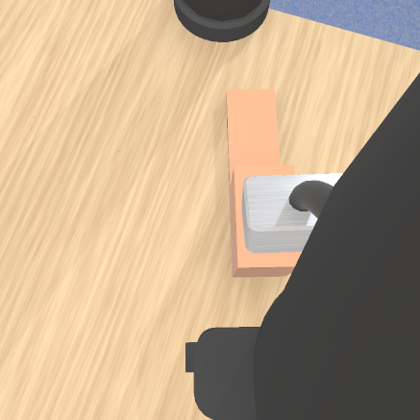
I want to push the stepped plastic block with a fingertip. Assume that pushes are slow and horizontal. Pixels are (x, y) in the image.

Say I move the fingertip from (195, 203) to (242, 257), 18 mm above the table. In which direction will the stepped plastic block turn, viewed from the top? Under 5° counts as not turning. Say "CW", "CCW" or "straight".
CCW
